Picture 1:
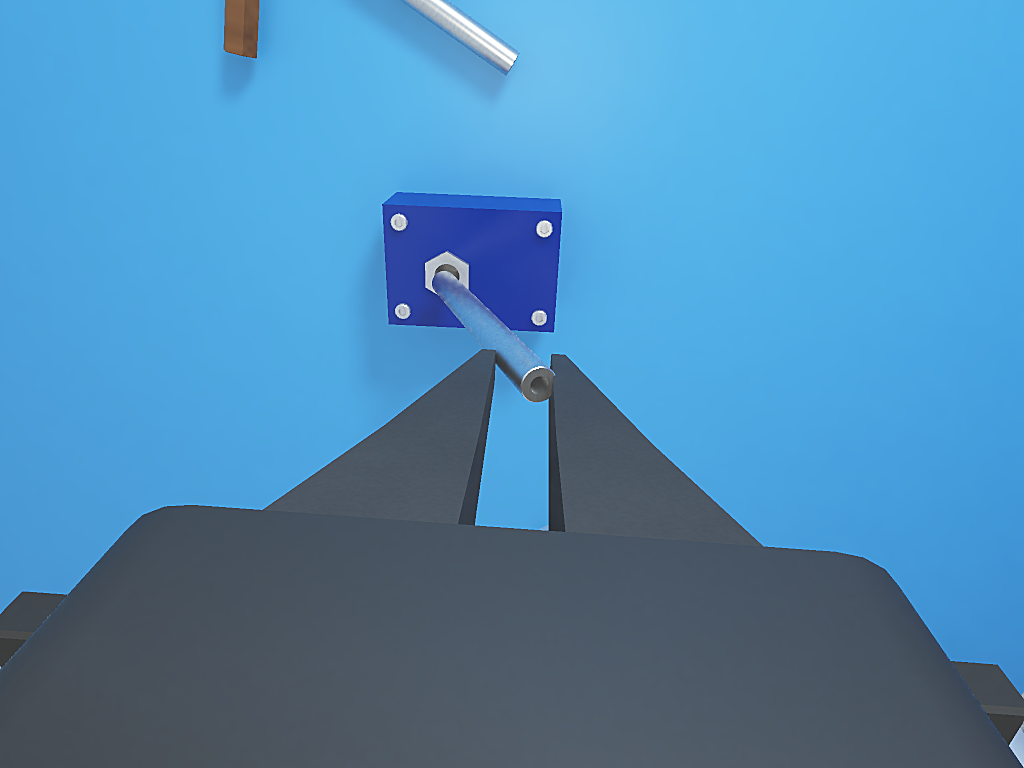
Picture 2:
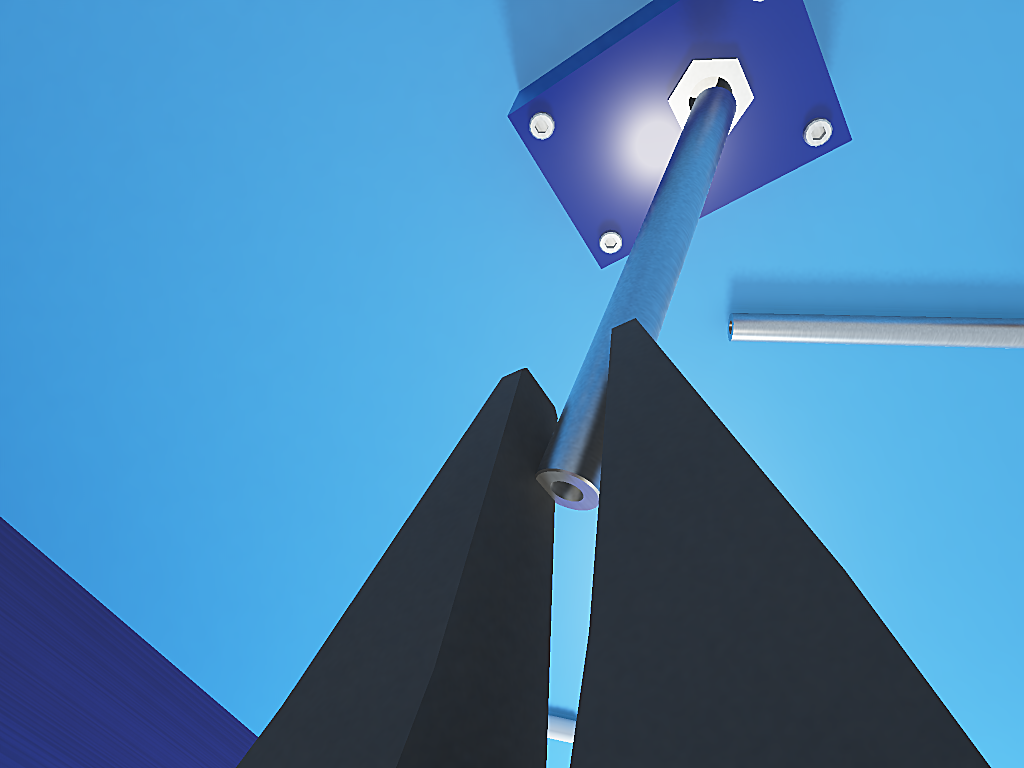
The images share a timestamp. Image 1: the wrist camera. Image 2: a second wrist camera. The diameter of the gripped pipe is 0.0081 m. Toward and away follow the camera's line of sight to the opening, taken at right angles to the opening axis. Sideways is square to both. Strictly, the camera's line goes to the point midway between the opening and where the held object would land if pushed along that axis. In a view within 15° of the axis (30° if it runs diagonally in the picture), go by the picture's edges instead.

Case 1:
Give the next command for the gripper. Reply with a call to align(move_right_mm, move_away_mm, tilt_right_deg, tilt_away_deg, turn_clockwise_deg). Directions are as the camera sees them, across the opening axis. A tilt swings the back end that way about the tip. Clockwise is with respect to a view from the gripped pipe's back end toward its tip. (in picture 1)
align(-0.1, -0.1, -17, 12, 0)
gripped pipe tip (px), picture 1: [444, 283]
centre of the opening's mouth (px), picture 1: [446, 276]
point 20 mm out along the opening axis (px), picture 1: [438, 295]
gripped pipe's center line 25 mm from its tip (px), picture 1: [462, 302]
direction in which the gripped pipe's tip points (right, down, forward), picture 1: [-0.31, -0.37, 0.87]
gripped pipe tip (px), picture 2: [714, 107]
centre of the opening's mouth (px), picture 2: [710, 99]
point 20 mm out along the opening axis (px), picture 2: [724, 126]
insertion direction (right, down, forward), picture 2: [0.12, -0.59, 0.80]
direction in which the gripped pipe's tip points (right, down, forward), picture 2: [0.37, -0.73, 0.57]
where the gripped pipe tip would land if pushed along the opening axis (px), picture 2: [710, 98]
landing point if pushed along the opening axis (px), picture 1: [446, 276]
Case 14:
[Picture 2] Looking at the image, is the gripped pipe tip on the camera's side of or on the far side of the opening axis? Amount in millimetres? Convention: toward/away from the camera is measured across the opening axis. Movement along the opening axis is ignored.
0 mm
